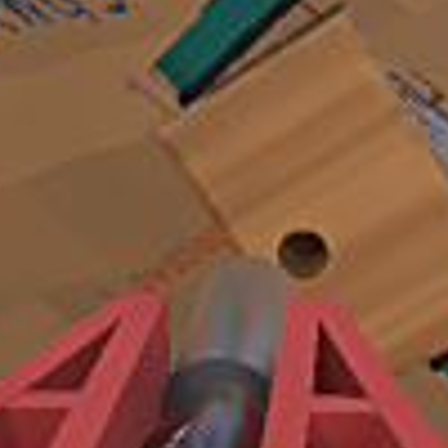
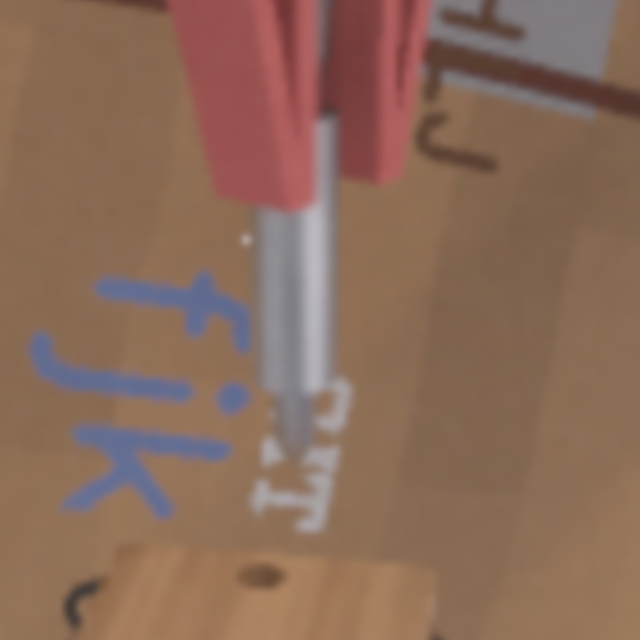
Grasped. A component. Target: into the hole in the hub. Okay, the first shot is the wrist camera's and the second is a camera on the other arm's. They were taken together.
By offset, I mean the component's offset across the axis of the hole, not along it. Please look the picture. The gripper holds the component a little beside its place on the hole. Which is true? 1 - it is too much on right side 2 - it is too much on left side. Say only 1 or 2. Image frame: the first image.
2
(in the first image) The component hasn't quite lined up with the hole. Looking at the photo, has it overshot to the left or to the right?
It has overshot to the left.
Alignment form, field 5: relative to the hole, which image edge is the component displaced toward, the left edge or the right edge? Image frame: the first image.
Left edge
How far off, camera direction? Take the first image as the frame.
0.9 mm too close to the camera.
